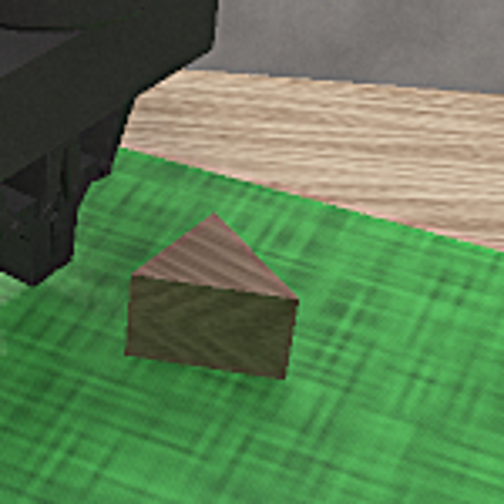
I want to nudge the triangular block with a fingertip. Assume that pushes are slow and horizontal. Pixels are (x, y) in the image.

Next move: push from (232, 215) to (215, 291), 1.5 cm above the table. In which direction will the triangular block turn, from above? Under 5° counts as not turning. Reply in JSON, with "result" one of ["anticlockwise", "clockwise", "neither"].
{"result": "anticlockwise"}
